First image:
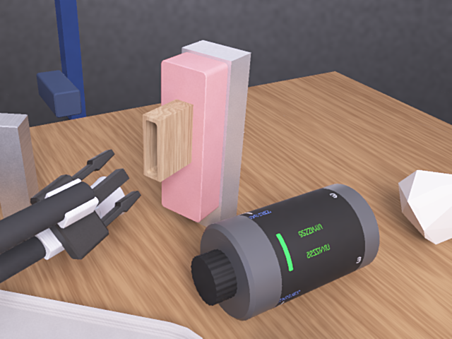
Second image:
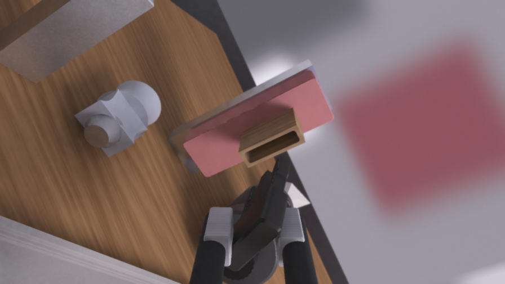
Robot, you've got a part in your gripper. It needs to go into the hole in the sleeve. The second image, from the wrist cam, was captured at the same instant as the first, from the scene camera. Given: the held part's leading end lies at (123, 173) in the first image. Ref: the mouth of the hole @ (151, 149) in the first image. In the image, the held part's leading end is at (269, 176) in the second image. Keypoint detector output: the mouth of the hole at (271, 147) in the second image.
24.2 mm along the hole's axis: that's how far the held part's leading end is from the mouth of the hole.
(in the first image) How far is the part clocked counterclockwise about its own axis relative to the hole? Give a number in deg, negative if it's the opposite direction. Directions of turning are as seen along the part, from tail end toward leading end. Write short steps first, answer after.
Across its leading end, its midline runs from (108, 149) to (137, 195)
Matched to the hole, that would run from (117, 151) to (128, 193)
So it's rolled about 29° counterclockwise
=> 29
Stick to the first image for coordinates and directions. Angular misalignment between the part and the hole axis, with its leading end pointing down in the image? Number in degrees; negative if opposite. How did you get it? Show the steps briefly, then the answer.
Leading end at (123, 173)
30 mm back along its center line: (78, 210)
If it were straight, that would be at (76, 199)
The difference has a component of 10.8 px down in the image
At about 2.22 px/mm, that's 10.8 / 2.22 = 4.9 mm
Its tail end leans asin(4.9 / 30) = 9° that way, so its leading end points up in the image
=> -9
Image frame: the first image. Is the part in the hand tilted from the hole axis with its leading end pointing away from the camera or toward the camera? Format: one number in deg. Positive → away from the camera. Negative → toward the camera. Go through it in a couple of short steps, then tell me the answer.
If it were straight, the part would be seen about 53° from end-on
It's seen about 61° from end-on
Its tail end leans 61 - 53 = 8° away from the camera, so its leading end points toward the camera
=> -8
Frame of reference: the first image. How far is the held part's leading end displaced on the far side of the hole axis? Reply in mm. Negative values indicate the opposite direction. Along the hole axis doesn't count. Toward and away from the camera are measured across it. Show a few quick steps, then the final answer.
The first image: leading end at (123, 173), hole at (151, 149)
The second image: leading end at (269, 176), hole at (271, 147)
Let g be the gap along the axis, d the offset away from the first image's camera, and s the offset downward in the first image
s ≈ 3.7 mm
In the first image it looks 17.8 mm out along the axis: 0.75 g + 0.66 d - 0.01 s = 17.8
In the second image it looks -1.1 mm across the axis (right is positive): -0.92 d - 0.4 s = -1.1
Solving: g = 24.1 mm, d = -0.4 mm
=> -0.4
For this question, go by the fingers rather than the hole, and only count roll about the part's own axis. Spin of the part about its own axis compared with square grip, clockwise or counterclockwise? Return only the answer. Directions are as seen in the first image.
clockwise
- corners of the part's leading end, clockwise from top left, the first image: (104, 150), (111, 149), (141, 195), (134, 196)
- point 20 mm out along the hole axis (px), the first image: (125, 163)
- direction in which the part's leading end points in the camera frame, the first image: [0.56, -0.57, 0.61]
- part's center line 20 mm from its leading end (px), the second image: (261, 204)
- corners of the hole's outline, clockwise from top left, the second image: (243, 153), (294, 129), (300, 140), (249, 163)
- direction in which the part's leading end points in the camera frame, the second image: [0.23, -0.52, 0.82]
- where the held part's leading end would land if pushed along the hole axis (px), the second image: (269, 152)
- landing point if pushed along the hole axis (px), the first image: (155, 155)
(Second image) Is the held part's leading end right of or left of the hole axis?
left
